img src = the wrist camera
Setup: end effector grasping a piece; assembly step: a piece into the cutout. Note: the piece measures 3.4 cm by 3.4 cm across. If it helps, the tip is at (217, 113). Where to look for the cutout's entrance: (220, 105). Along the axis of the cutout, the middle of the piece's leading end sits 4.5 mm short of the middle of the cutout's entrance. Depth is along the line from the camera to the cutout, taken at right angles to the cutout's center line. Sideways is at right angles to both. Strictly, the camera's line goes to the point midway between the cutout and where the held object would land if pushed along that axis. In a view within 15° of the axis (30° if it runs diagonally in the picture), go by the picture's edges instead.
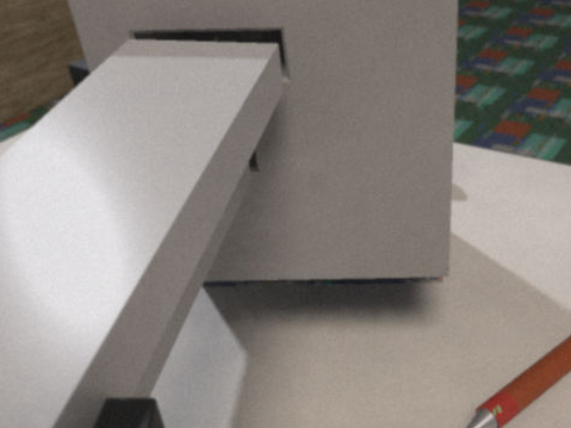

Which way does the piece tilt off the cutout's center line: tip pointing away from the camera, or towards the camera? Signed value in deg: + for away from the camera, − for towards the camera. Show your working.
If it were straight, the piece would be seen about 26° from end-on
It's seen about 29° from end-on
Its back end leans 29 - 26 = 3° away from the camera, so its tip points towards the camera
=> -3
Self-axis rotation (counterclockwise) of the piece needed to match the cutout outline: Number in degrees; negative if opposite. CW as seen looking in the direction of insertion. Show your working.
Across its tip, its midline runs from (152, 110) to (282, 115)
Matched to the cutout, that would run from (153, 112) to (281, 113)
So it's rolled about 1° clockwise
=> +1
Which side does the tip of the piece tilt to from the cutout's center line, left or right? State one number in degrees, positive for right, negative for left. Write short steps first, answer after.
Tip at (217, 113)
50 mm back along its center line: (146, 222)
If it were straight, that would be at (164, 221)
The difference has a component of 15.7 px left
At about 5.77 px/mm, that's 15.7 / 5.77 = 2.7 mm
Its back end leans asin(2.7 / 50) = 3° that way, so its tip points right
=> +3
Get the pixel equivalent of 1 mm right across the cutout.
4.4
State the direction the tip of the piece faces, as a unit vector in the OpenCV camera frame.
[0.06, -0.65, 0.75]
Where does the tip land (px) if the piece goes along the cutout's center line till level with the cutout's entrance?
(220, 105)
